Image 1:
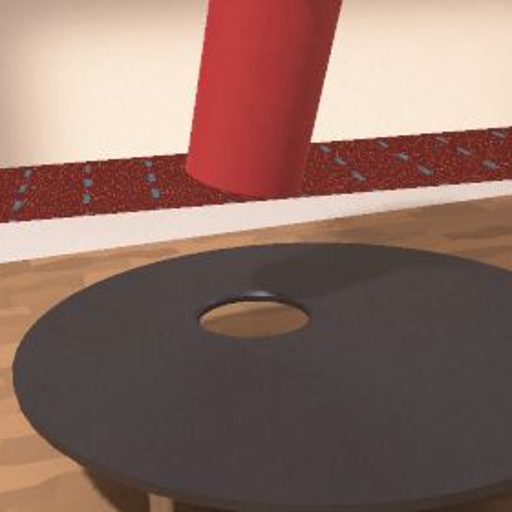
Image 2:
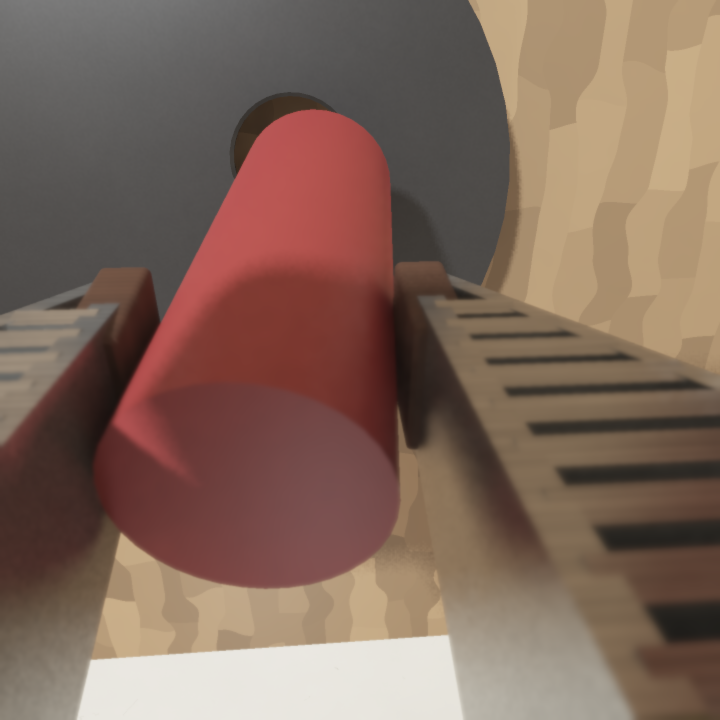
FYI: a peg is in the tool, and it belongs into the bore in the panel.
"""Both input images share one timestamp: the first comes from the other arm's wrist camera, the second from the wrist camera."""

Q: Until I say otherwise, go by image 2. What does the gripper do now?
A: Tilt the peg's tail end 6° right and 10° up in the image, pivoting on its tip. Move the peg 5.1 mm left. Then push it straight in.

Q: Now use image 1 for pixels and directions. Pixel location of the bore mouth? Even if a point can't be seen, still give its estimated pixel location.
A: (253, 313)

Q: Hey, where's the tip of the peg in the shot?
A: (243, 176)

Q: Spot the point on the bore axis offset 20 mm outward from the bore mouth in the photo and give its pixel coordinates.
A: (252, 234)

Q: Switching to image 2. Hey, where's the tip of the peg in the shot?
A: (317, 185)

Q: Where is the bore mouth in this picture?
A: (293, 160)

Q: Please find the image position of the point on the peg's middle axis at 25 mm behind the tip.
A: (304, 244)

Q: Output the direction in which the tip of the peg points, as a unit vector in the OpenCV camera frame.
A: [0.03, -0.60, 0.80]

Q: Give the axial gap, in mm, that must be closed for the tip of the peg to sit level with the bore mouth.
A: 32.6 mm

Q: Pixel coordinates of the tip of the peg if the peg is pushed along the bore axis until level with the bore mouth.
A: (315, 158)

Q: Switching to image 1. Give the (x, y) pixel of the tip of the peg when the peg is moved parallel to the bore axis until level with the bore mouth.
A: (245, 306)
